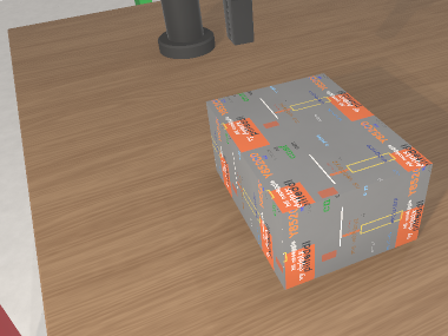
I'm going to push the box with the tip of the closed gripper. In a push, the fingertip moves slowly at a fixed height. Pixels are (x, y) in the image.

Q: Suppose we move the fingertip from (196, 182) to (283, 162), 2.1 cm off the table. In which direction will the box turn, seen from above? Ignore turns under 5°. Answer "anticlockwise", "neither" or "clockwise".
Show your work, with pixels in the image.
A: In the image, it goes mostly right.
The center of mass is at (306, 167). Projected to the push's height, it's at (306, 184).
The push's line passes above the center of mass.
Pushing right, above the center of mass, turns it clockwise.
Answer: clockwise
